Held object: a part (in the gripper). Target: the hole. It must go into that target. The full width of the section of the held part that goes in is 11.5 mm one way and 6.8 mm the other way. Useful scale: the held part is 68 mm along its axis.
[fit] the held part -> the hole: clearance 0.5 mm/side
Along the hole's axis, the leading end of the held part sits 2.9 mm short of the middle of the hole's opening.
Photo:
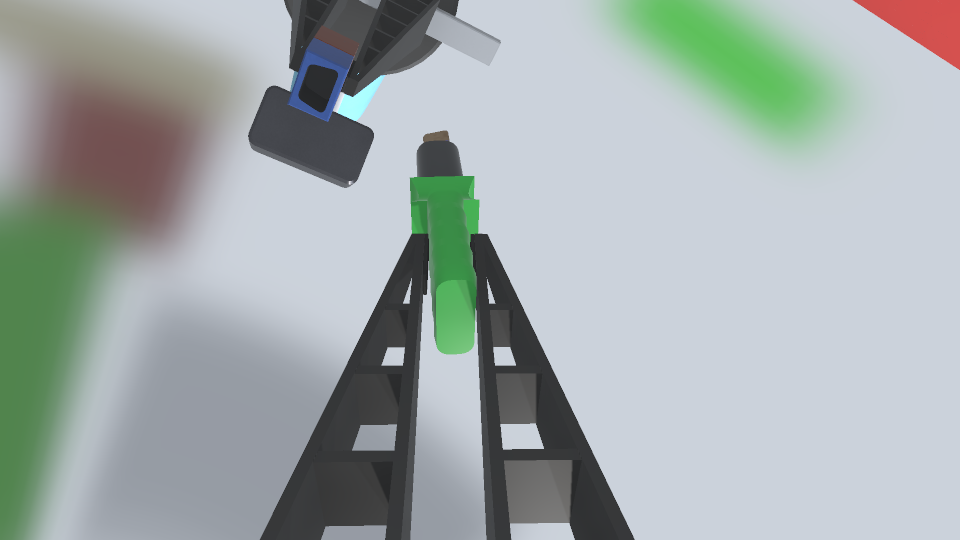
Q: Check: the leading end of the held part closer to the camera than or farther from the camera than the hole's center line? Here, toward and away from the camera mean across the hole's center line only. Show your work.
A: Leading end at (435, 149), hole at (317, 87)
Gap along the axis ≈ 2.9 mm
Pushed straight in, it lands at (436, 144)
Its miss has a component of 21.1 px farther from the camera
Scale that way ≈ 3.52 px/mm
Offset = 21.1 / 3.52 = 6.0 mm
So: Farther
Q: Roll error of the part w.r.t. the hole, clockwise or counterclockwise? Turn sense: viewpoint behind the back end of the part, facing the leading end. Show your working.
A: Across its leading end, its midline runs from (424, 149) to (447, 148)
Matched to the hole, that would run from (425, 144) to (446, 153)
So it's rolled about 25° counterclockwise
So: Counterclockwise
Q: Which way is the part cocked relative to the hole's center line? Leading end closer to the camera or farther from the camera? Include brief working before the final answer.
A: Leading end at (435, 149)
50 mm back along its center line: (448, 259)
If it were straight, that would be at (430, 249)
The difference has a component of 5.9 px farther from the camera
At about 4.06 px/mm, that's 5.9 / 4.06 = 1.5 mm
Its back end leans asin(1.5 / 50) = 2° that way, so its leading end points closer to the camera
So: Closer
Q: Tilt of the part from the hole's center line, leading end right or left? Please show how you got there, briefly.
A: Leading end at (435, 149)
50 mm back along its center line: (448, 259)
If it were straight, that would be at (430, 249)
The difference has a component of 20.5 px right
At about 4.76 px/mm, that's 20.5 / 4.76 = 4.3 mm
Its back end leans asin(4.3 / 50) = 5° that way, so its leading end points left
So: Left
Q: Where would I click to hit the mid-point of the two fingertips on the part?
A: (449, 243)
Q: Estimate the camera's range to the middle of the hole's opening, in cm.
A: 17.4 cm
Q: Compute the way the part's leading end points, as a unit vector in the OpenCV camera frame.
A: [-0.11, -0.62, 0.78]
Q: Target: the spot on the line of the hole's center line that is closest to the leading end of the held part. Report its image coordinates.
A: (315, 90)
